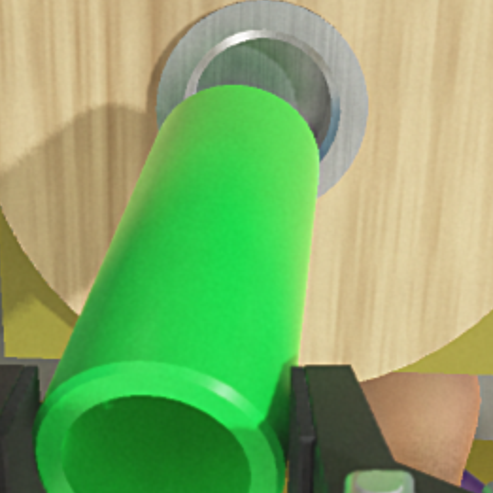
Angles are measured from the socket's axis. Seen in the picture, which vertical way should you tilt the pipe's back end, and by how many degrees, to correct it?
Up, 14.0°
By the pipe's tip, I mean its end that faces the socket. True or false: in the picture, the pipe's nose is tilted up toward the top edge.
True
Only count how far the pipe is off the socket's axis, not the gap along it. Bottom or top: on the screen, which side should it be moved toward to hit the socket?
top
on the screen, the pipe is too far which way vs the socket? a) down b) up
a
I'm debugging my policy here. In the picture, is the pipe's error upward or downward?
Downward
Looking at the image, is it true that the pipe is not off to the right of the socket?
Yes
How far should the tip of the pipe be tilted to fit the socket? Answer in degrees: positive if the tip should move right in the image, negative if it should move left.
-5.3°
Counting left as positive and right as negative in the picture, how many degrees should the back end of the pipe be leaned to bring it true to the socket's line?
-5.3°
